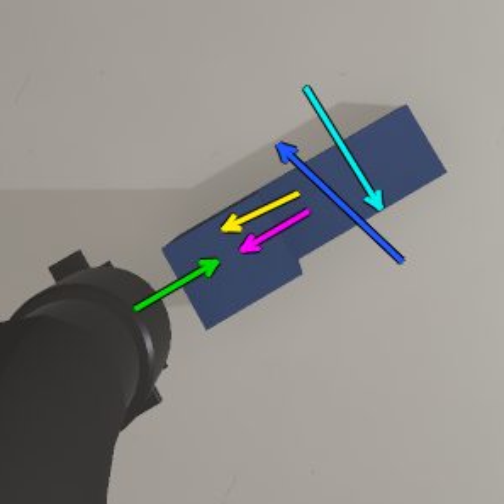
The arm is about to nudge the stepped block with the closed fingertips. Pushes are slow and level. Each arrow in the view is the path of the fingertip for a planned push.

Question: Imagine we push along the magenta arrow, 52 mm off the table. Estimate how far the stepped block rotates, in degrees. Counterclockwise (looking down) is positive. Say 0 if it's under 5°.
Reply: 0
